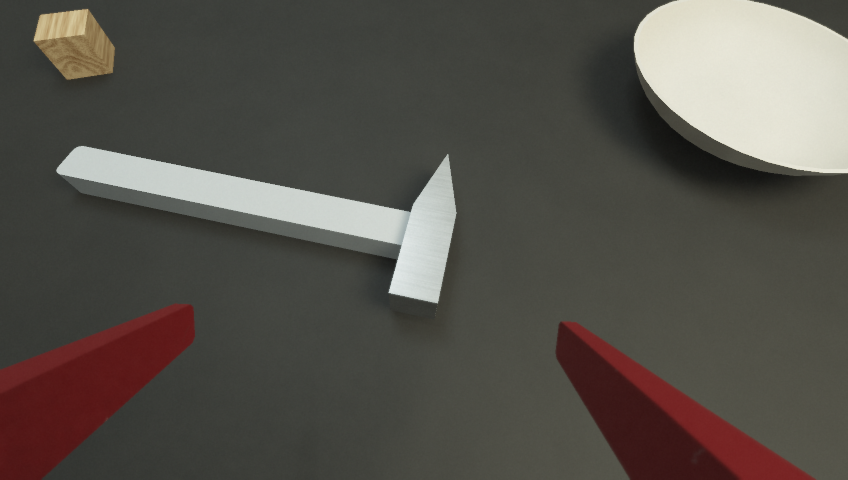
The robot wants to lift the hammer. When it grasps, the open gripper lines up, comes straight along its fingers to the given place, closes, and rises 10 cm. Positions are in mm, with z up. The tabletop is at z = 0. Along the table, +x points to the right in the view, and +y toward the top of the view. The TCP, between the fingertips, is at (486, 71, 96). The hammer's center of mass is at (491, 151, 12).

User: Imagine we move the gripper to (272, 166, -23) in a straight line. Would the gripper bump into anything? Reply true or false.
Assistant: true
